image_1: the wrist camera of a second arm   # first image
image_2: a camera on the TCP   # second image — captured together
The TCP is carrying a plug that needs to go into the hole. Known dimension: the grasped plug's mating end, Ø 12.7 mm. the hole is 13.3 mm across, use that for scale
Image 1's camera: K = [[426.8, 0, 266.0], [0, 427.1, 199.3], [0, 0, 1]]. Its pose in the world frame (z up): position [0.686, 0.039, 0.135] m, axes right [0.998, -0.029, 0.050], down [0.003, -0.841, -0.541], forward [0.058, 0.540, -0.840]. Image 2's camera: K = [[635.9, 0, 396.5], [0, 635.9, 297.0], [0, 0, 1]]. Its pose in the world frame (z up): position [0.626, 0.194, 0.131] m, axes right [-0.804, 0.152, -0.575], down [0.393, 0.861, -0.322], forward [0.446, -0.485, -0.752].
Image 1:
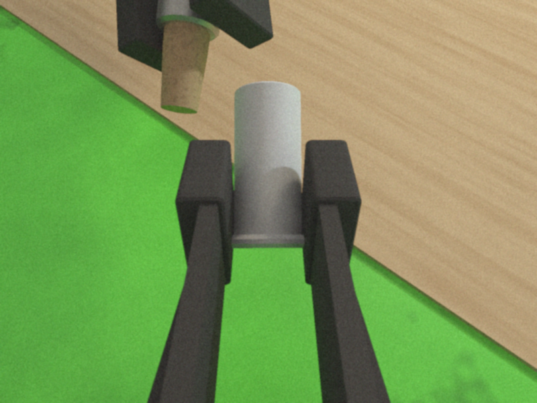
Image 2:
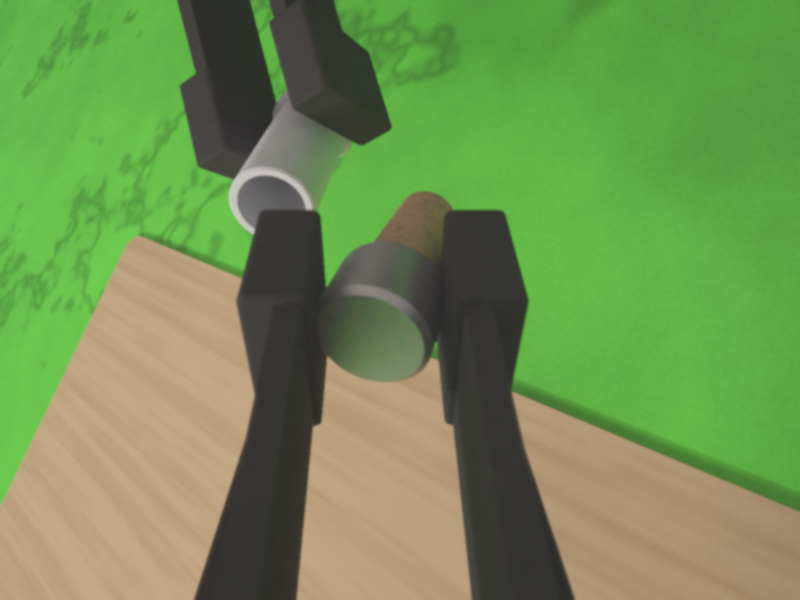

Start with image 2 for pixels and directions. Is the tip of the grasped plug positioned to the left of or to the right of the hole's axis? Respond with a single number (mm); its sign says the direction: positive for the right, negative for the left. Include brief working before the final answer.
Tip at [427, 216], hole at [271, 206]
Gap along the axis ≈ 0.9 mm
Pushed straight in, it lands at [427, 213]
Its miss has a component of 149.8 px to the right
Scale that way ≈ 5.44 px/mm
Offset = 149.8 / 5.44 = 27.5 mm
=> 27.5
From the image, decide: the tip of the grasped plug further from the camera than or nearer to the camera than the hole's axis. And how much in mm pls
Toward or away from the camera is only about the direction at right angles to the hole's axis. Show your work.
Image 2: tip at [427, 216], hole at [271, 206]
Image 1: tip at [179, 109], hole at [267, 93]
Let g be the gap along the axis, d the offset away from image 2's camera, and s the offset to the right in image 2
s ≈ 27.6 mm
In image 2 it looks -11.7 mm out along the axis: 0.59 g + 0.8 d - 0.16 s = -11.7
In image 1 it looks -4.4 mm out along the axis: 0.94 g - 0.22 d - 0.27 s = -4.4
Solving: g = 1.0 mm, d = -9.8 mm
=> nearer, 9.8 mm
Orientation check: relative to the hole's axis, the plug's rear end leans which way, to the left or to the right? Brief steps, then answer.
Tip at [427, 216]
30 mm back along its center line: [379, 317]
If it were straight, that would be at [409, 326]
The difference has a component of 30.5 px to the left
At about 6.82 px/mm, that's 30.5 / 6.82 = 4.5 mm
Its rear end leans asin(4.5 / 30) = 9° that way, so its tip points to the right
=> left
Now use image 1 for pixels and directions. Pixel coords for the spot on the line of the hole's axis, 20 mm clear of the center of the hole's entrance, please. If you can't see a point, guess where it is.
[267, 17]
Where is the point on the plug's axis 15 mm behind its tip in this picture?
[184, 57]
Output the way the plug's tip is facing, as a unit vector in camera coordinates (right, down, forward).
[-0.11, 0.99, -0.01]
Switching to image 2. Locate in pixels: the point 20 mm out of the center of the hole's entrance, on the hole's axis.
[238, 270]
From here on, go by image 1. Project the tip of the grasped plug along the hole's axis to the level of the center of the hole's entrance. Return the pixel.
[179, 112]
